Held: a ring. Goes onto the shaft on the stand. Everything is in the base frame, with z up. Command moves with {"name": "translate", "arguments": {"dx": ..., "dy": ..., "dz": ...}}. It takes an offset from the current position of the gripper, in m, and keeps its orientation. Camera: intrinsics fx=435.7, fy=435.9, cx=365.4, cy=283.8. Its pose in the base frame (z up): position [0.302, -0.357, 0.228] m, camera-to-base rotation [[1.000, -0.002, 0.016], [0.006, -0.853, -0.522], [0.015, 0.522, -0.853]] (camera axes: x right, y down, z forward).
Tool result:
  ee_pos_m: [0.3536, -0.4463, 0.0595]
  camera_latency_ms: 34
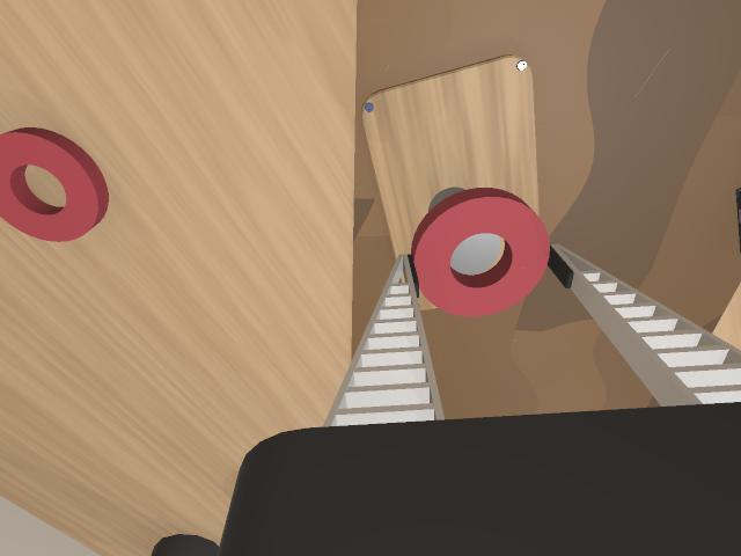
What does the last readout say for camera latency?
34 ms
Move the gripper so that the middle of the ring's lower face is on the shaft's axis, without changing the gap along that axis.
{"name": "translate", "arguments": {"dx": -0.0013, "dy": -0.0006, "dz": 0.0000}}
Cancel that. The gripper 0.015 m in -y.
{"name": "translate", "arguments": {"dx": 0.0000, "dy": -0.0150, "dz": 0.0000}}
